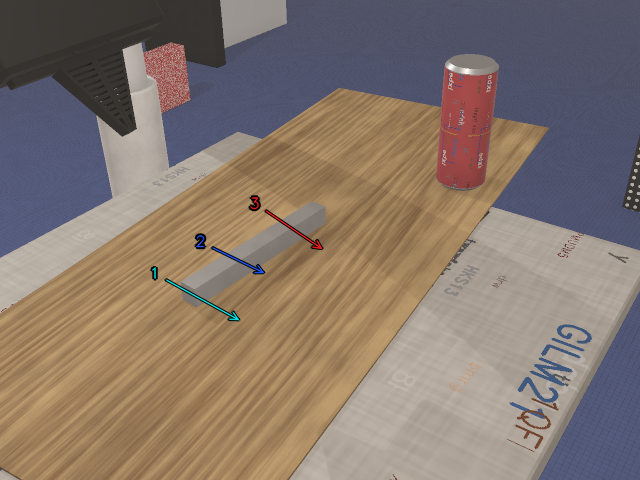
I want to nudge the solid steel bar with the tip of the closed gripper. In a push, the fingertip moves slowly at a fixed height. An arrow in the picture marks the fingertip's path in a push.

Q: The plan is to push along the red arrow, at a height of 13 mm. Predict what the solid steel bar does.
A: It slides, and turns clockwise by about 35° (seen from above).

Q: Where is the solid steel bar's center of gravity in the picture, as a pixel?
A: (259, 249)
